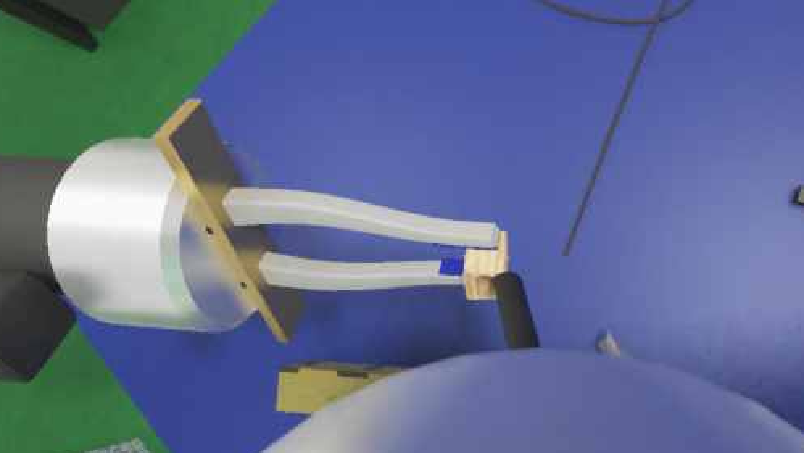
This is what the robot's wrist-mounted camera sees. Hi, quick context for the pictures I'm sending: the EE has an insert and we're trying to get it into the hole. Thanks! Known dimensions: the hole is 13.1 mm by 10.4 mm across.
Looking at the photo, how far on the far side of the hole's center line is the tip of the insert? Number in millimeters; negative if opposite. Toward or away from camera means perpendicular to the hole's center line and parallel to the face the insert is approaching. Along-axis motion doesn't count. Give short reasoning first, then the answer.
Tip at (505, 283), hole at (485, 286)
Gap along the axis ≈ 3.9 mm
Pushed straight in, it lands at (506, 276)
Its miss has a component of 11.3 px closer to the camera
Scale that way ≈ 1.64 px/mm
Offset = 11.3 / 1.64 = 6.9 mm
Final answer: -6.9

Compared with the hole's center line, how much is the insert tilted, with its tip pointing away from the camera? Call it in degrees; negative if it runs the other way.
11

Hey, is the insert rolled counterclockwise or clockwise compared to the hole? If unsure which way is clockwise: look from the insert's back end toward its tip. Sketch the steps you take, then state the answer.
Across its tip, its midline runs from (494, 288) to (516, 279)
Matched to the hole, that would run from (494, 285) to (517, 282)
So it's rolled about 16° counterclockwise
Final answer: counterclockwise

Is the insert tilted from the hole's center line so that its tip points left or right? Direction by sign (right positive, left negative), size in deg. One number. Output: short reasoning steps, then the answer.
Tip at (505, 283)
30 mm back along its center line: (519, 340)
If it were straight, that would be at (503, 351)
The difference has a component of 14.6 px right
At about 2.93 px/mm, that's 14.6 / 2.93 = 5.0 mm
Its back end leans asin(5.0 / 30) = 10° that way, so its tip points left
Final answer: -10

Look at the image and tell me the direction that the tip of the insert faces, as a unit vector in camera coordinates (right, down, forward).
[-0.17, -0.59, 0.79]

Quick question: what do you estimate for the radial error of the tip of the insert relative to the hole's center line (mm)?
10.4
